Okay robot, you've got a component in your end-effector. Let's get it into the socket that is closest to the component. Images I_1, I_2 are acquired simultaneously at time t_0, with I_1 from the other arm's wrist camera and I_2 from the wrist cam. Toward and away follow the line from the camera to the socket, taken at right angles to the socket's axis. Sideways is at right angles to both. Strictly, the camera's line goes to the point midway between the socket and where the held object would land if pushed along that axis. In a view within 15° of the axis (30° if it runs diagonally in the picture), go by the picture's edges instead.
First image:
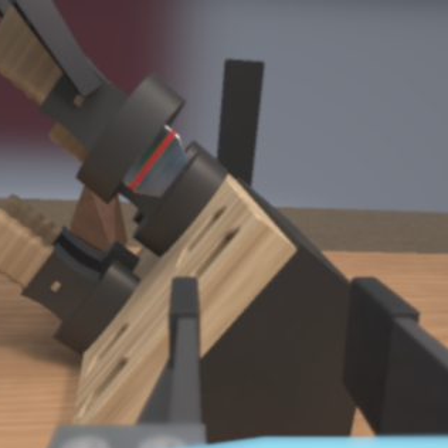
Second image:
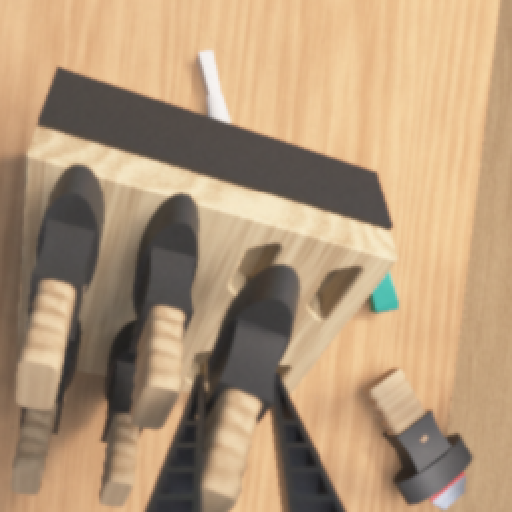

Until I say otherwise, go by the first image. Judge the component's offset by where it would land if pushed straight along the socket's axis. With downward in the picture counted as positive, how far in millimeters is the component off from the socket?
-12 mm

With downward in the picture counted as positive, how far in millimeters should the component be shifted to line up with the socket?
+12 mm

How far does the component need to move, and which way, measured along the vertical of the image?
12 mm toward the bottom

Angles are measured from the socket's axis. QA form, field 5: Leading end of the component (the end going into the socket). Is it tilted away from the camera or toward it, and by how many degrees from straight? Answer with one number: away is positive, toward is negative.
-13.6°
